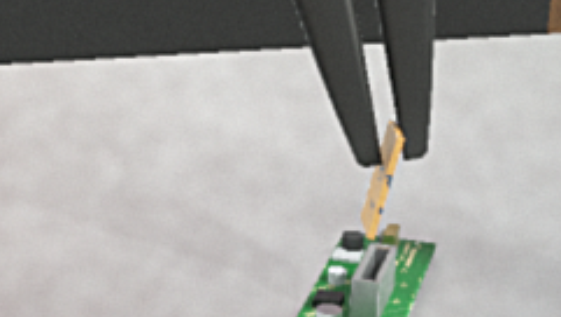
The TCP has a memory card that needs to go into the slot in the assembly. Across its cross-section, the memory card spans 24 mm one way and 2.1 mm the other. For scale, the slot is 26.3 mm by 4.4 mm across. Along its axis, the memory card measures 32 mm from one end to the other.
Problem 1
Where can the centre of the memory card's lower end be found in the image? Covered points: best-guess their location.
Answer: (366, 228)
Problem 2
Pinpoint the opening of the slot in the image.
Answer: (375, 262)
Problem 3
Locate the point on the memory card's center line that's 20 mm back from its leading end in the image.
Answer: (385, 166)
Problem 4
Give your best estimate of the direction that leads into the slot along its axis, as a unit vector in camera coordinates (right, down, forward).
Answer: [-0.05, 0.93, 0.36]
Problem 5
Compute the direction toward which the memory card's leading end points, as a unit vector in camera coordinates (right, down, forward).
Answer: [-0.27, 0.93, 0.24]
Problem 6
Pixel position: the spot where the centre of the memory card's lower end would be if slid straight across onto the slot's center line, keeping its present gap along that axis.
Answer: (377, 229)
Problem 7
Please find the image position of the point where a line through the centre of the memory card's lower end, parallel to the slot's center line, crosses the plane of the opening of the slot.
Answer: (364, 261)
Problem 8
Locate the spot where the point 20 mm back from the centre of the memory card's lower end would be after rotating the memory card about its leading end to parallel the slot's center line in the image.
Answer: (371, 166)
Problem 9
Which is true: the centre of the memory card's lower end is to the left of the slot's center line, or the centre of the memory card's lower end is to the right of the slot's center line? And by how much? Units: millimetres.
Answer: 3 mm left
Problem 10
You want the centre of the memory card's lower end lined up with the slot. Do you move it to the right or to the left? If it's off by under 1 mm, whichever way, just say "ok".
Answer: right
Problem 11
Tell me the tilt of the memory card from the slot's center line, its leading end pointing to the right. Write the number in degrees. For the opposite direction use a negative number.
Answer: -12.3
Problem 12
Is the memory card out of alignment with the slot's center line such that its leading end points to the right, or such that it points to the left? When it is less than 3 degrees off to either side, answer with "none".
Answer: left
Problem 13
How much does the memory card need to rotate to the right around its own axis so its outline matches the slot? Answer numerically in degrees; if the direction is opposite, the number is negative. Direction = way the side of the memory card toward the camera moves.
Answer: -15.0
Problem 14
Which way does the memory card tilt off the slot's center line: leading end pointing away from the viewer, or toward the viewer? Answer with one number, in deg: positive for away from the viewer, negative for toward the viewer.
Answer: -7.6
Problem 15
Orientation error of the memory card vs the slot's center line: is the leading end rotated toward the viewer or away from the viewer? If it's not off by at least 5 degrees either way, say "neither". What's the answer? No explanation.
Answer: toward
